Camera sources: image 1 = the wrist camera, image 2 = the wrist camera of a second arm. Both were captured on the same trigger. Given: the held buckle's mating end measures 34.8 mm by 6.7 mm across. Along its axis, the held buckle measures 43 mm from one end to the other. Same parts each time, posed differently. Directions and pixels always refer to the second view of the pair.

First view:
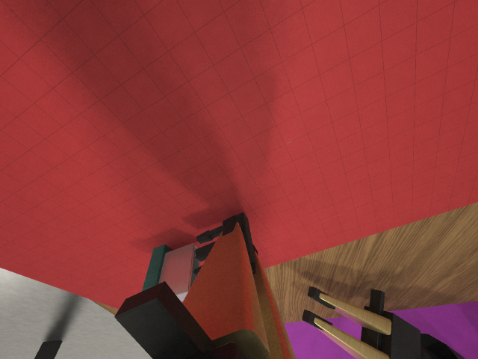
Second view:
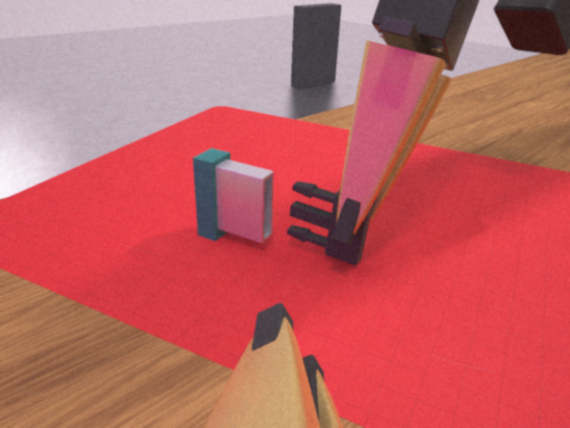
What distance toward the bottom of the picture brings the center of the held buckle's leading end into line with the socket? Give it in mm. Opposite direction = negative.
3.8

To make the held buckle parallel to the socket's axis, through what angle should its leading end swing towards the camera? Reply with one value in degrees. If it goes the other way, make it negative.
-2

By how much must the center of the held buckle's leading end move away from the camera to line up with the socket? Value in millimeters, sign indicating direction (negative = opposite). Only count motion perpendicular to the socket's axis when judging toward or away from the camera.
-10.5

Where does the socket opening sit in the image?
[268, 208]

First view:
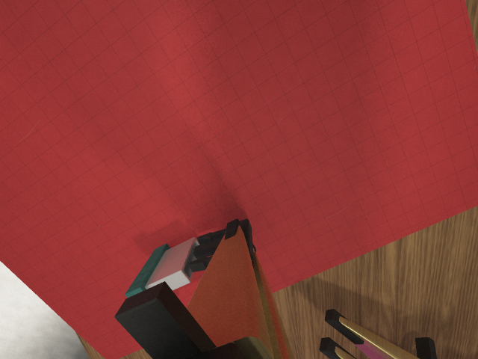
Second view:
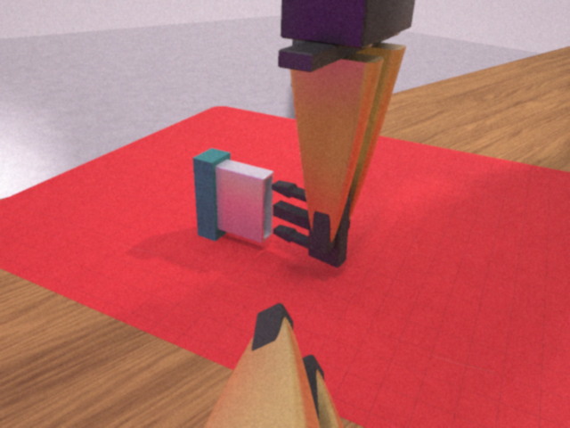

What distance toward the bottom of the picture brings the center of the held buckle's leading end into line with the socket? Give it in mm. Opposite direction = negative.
1.5

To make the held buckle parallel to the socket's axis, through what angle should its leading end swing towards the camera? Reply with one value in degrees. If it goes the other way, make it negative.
8

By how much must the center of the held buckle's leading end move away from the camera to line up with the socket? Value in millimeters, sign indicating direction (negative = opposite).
-1.7

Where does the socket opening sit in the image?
[268, 208]
